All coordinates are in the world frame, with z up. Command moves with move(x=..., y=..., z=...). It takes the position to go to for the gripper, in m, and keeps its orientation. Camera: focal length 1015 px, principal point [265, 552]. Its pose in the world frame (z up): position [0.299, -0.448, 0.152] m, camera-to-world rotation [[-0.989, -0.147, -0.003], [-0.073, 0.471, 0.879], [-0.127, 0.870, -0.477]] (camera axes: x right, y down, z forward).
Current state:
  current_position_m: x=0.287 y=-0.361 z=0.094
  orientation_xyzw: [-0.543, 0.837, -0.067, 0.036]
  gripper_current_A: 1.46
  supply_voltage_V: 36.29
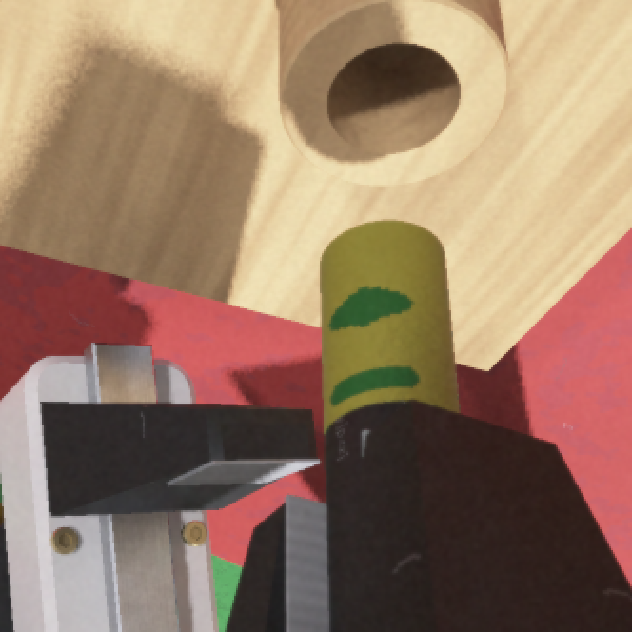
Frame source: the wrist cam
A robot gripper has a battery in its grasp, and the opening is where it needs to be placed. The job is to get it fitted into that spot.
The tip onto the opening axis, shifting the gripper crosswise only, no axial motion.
move(x=0.287, y=-0.371, z=0.094)
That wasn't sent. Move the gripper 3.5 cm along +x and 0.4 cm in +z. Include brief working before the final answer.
Now at x=0.287 y=-0.361 z=0.094
Move by x=0.035 y=0.000 z=0.004
x: 0.287 + 0.035 = 0.322
y: -0.361 + 0.000 = -0.361
z: 0.094 + 0.004 = 0.098
Final answer: move(x=0.322, y=-0.361, z=0.098)
